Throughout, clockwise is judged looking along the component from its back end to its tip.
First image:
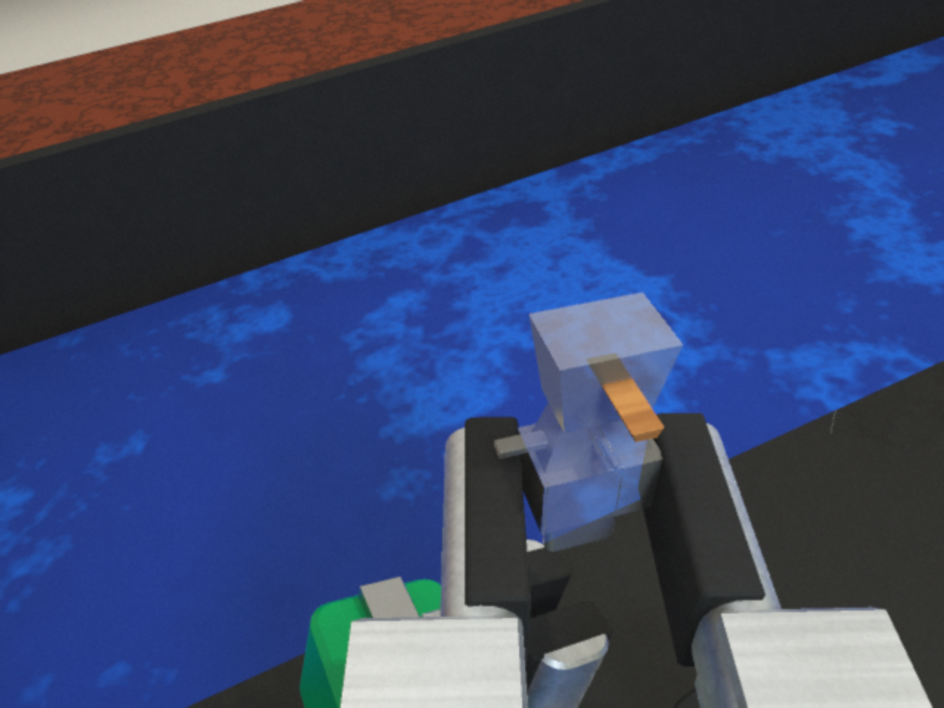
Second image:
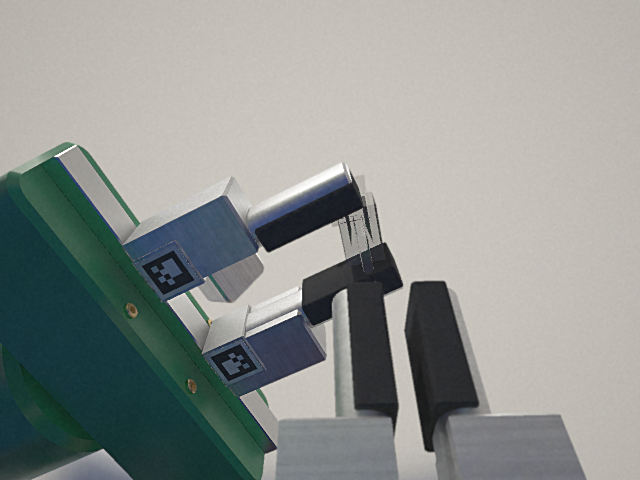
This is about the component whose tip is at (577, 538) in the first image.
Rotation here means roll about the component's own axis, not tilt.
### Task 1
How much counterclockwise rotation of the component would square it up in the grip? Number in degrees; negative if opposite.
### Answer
-15
